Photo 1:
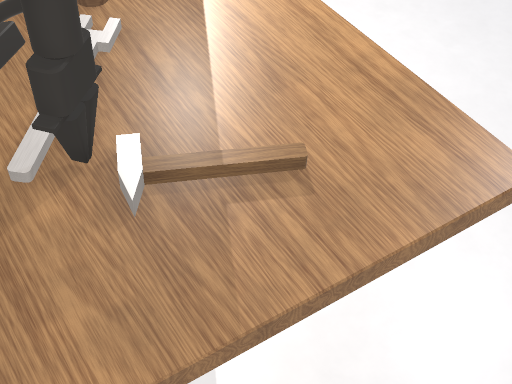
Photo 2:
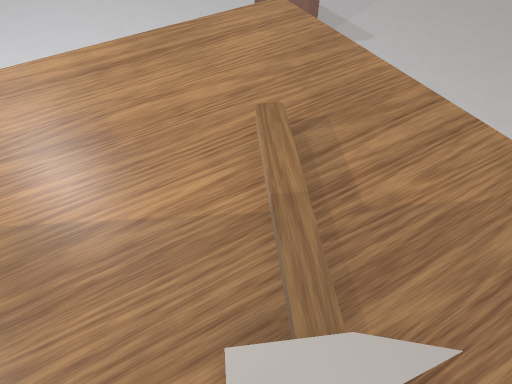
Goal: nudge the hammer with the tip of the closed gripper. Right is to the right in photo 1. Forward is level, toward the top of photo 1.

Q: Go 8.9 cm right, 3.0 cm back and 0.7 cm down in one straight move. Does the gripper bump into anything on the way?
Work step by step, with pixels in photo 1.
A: Path of the gripper's tip: (81, 158) to (170, 188)
Height above the table: 0.7 cm to 0.0 cm
After 2.5 cm, a finger hits the hammer at (116, 149).
Answer: Yes
